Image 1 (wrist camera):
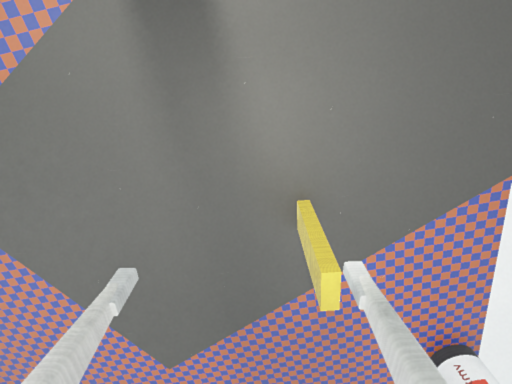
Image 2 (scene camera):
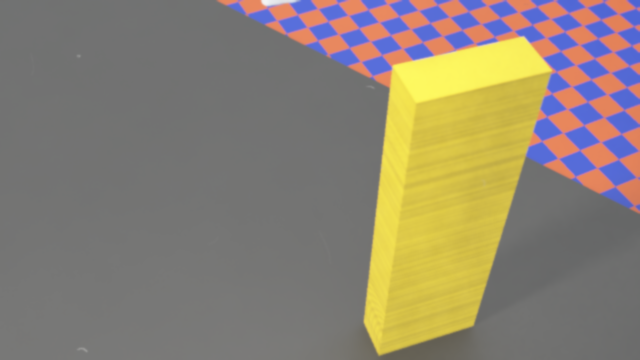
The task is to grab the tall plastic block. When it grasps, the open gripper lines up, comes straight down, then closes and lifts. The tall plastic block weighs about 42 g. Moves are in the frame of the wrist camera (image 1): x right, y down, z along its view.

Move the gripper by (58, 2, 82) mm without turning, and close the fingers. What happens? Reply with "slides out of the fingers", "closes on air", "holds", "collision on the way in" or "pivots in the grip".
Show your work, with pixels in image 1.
Open fingertips: (253, 244) and (381, 240)
Their height above the table: 63 mm
Way in: clear.
The fingers overlap it by 46 mm from their tips.
Width at the pads: 12 mm
Once gripped, the pads press on it head-on.
Weight: about 42 g
Center of mass: (314, 245), 8 mm horizontally from the middle of where it's gripped
The pads can hold that.
Answer: holds

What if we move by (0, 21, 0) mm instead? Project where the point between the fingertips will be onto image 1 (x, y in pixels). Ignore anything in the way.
(240, 312)
